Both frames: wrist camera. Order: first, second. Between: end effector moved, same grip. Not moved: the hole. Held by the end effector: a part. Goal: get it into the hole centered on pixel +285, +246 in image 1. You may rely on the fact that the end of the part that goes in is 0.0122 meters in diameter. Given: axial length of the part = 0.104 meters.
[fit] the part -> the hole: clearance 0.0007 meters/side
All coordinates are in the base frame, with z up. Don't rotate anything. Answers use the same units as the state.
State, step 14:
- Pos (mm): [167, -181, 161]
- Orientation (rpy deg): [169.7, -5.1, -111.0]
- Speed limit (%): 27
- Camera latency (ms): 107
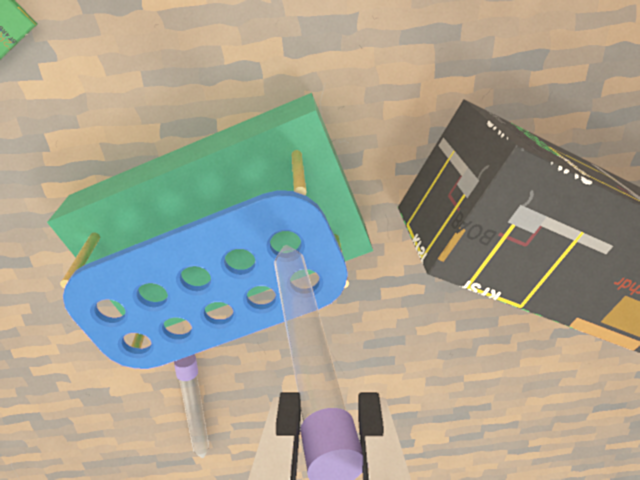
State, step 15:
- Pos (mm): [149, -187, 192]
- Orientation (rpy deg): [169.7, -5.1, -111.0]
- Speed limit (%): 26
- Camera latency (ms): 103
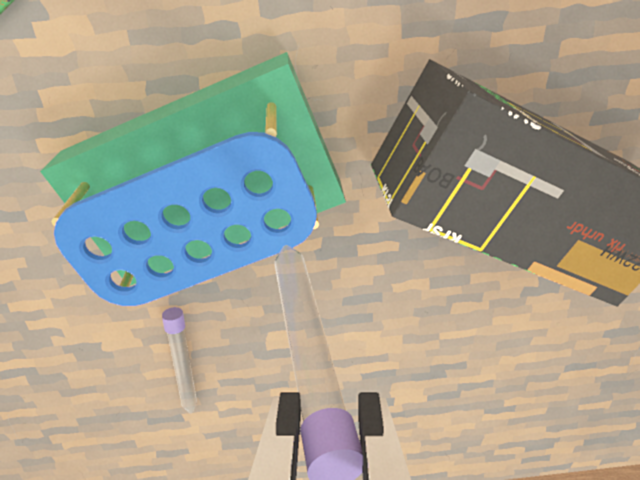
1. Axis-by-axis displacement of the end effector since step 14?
[-18, -6, 31]

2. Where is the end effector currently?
[149, -187, 192]

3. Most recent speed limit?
26%

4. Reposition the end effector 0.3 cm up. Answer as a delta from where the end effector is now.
[0, 0, 3]
